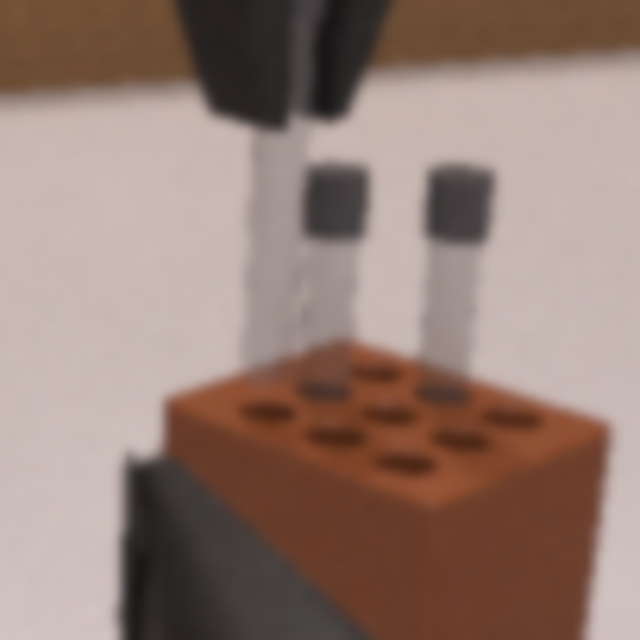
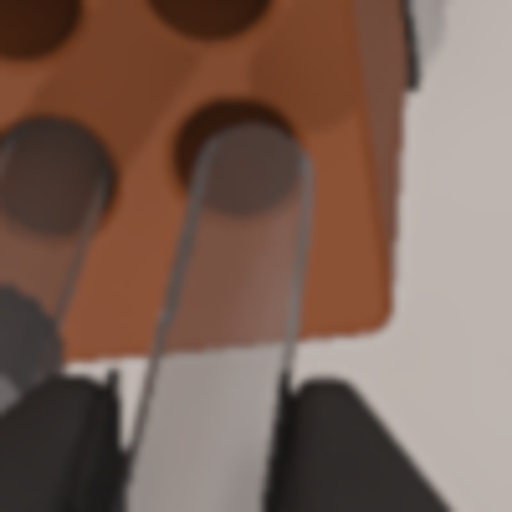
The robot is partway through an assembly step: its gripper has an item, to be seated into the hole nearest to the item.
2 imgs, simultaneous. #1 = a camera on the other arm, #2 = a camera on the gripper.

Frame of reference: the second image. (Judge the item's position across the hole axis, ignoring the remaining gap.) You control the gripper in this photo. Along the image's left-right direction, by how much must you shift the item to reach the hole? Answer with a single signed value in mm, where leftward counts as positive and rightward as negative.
+1.7 mm
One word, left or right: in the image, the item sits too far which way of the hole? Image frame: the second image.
right
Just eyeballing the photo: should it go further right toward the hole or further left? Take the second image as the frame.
It should go further left.
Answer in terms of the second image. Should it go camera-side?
No.
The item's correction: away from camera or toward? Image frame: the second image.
Away from the camera.
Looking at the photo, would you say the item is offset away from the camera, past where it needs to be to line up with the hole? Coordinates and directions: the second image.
No
